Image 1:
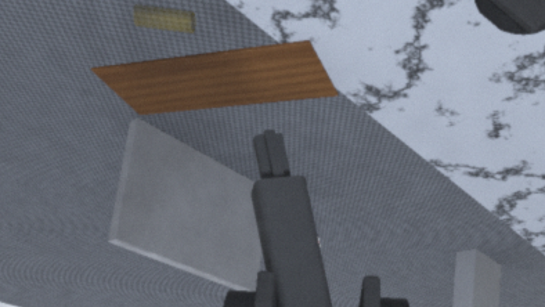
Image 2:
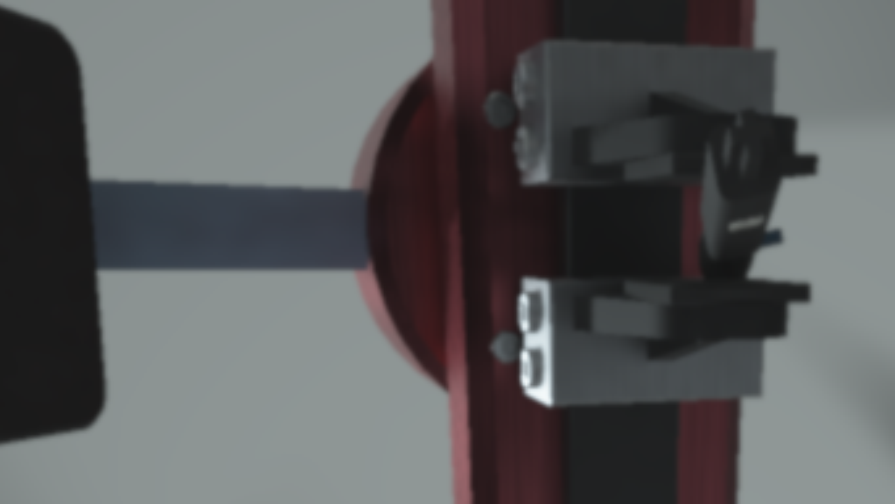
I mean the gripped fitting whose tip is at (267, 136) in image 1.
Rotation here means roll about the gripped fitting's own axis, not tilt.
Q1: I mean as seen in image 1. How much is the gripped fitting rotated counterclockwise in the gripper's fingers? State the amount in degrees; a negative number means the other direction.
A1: -12.4
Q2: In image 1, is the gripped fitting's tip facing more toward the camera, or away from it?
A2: Away
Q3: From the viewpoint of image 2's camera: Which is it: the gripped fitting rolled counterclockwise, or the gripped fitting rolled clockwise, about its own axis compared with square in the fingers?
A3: Counterclockwise
